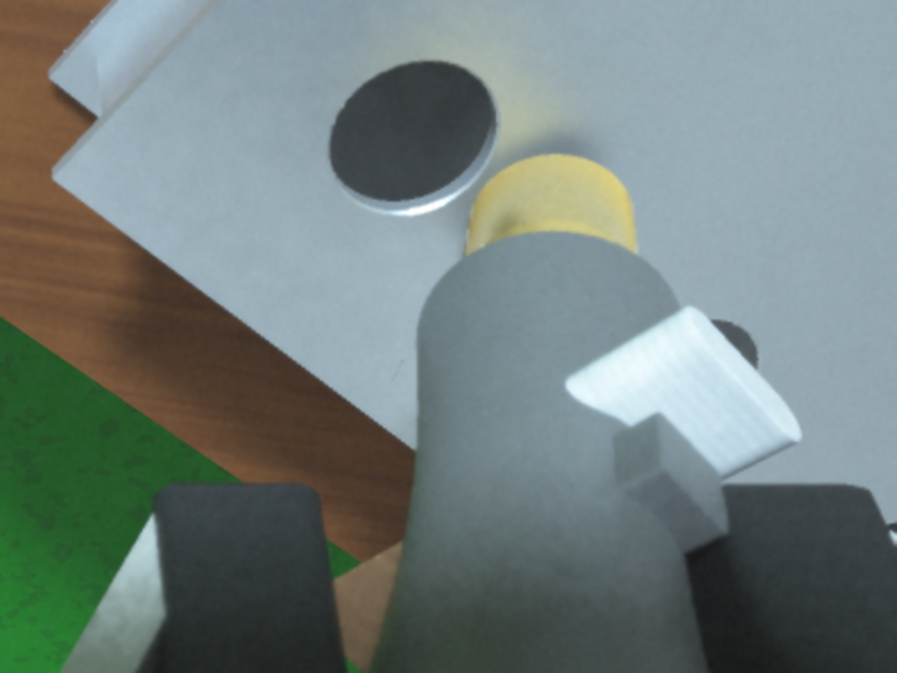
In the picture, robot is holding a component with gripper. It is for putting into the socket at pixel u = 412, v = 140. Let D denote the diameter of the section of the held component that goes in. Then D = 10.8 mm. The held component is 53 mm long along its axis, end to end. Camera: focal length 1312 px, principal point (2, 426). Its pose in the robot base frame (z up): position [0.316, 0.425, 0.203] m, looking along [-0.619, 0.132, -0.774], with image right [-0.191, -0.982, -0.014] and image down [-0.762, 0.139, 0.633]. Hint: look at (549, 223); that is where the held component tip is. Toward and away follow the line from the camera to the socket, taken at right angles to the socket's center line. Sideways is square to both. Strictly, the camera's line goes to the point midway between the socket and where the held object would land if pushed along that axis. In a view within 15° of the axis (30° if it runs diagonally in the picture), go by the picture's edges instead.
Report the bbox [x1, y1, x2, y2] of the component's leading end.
[472, 155, 630, 288]

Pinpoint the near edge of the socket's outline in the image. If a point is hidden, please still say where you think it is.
(376, 77)

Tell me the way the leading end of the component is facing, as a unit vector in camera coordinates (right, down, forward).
[0.33, -0.55, 0.76]

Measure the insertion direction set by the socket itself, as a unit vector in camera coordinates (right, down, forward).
[0.01, -0.63, 0.77]

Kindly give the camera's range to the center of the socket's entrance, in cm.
9.7 cm

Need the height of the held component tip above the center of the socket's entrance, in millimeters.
1.8 mm

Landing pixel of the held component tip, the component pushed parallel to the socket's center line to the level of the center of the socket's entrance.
(541, 210)

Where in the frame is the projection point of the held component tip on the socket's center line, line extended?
(419, 152)

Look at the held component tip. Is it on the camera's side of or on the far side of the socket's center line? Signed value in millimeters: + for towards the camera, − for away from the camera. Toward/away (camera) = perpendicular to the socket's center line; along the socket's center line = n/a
-10.4

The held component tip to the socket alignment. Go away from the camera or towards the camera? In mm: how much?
Towards, 10.4 mm

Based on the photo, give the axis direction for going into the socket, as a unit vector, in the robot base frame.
[0.00, 0.00, -1.00]

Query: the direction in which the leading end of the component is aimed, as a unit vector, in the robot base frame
[-0.11, -0.30, -0.95]

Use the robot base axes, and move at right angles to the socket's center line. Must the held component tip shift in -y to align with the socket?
No

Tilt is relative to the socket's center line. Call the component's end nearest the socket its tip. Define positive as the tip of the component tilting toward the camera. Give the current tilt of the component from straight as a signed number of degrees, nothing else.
-13.7

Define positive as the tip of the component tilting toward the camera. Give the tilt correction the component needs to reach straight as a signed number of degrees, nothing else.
13.7

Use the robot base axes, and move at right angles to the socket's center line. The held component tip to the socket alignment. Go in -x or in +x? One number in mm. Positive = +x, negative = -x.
7.3

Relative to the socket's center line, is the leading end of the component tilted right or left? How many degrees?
Right, 13.1°

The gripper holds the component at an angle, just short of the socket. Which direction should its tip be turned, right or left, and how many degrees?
Left, 13.1 degrees

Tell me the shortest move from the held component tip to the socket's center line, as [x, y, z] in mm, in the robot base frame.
[7.3, 9.0, 0.0]
